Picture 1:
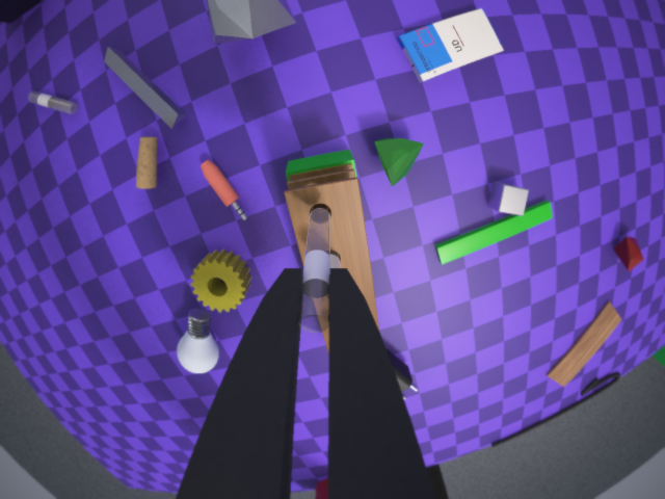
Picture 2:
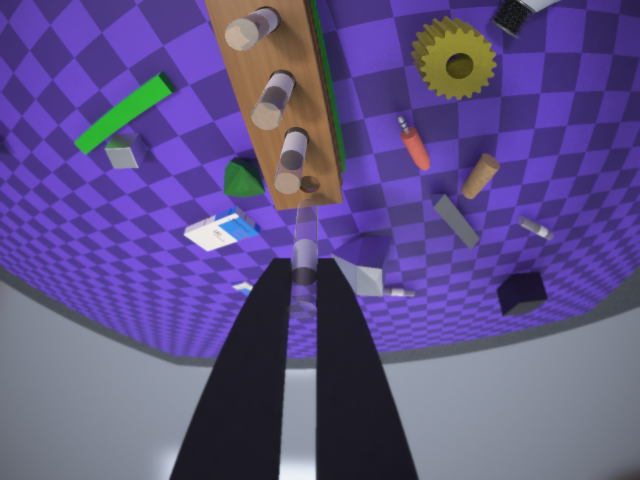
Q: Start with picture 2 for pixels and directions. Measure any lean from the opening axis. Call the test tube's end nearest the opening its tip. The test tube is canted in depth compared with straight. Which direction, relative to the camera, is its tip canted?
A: Away from the camera
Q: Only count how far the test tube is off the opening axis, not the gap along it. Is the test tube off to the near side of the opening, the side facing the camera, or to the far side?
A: far
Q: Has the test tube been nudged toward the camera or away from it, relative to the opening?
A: Away from it
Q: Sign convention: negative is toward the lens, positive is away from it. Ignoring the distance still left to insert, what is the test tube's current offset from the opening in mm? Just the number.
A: 3.8
